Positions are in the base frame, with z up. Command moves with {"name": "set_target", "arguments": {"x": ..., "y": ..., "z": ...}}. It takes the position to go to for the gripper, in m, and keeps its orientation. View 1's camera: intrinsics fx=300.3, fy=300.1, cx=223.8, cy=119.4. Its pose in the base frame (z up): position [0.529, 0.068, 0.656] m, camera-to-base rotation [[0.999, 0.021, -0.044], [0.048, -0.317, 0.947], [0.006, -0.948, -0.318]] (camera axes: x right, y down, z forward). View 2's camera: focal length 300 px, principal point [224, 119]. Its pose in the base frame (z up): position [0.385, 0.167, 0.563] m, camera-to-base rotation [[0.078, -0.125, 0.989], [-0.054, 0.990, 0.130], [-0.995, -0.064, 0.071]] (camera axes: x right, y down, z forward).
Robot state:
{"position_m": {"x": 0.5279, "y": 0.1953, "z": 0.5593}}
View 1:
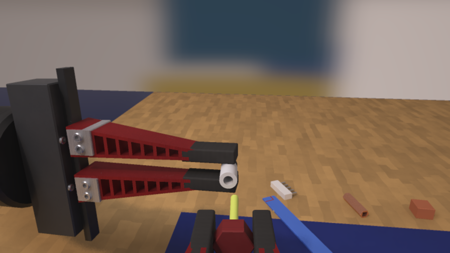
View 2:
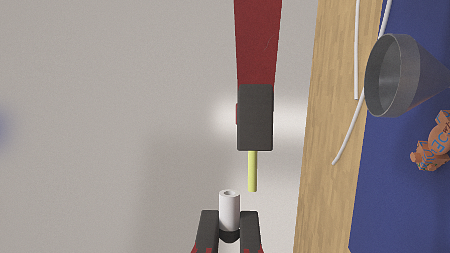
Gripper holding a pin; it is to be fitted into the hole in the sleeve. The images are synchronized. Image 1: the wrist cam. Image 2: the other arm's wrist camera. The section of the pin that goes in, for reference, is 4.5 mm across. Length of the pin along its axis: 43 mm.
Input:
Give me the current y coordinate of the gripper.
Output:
0.1953 m
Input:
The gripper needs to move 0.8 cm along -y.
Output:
{"name": "set_target", "arguments": {"x": 0.5279, "y": 0.1873, "z": 0.5593}}
